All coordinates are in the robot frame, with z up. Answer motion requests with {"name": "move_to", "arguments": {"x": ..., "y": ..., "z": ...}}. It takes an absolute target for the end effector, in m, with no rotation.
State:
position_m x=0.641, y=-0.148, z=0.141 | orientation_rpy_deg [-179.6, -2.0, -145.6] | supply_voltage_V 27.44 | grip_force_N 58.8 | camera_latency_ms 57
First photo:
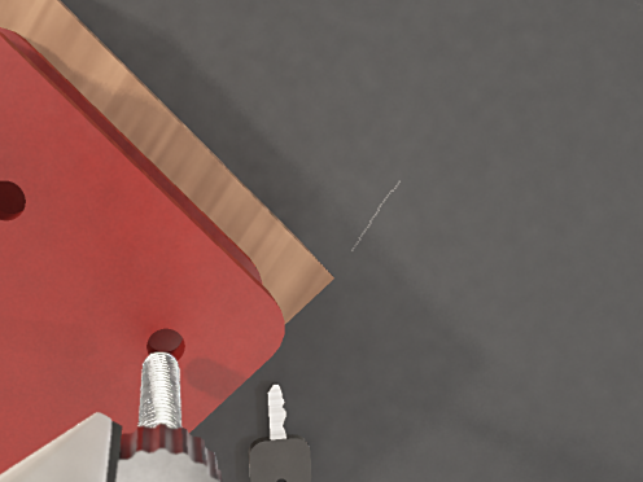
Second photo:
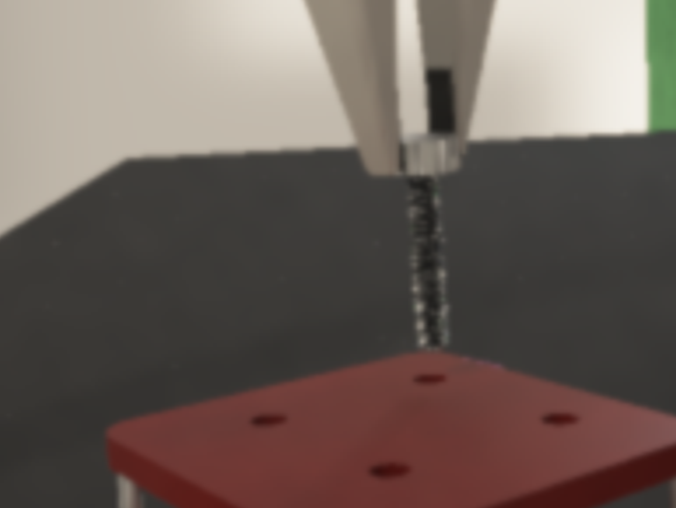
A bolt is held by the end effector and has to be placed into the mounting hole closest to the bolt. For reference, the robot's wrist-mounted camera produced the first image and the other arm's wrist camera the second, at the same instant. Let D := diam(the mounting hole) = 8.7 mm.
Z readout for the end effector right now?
0.141 m

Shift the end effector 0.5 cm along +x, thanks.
{"name": "move_to", "arguments": {"x": 0.646, "y": -0.148, "z": 0.141}}
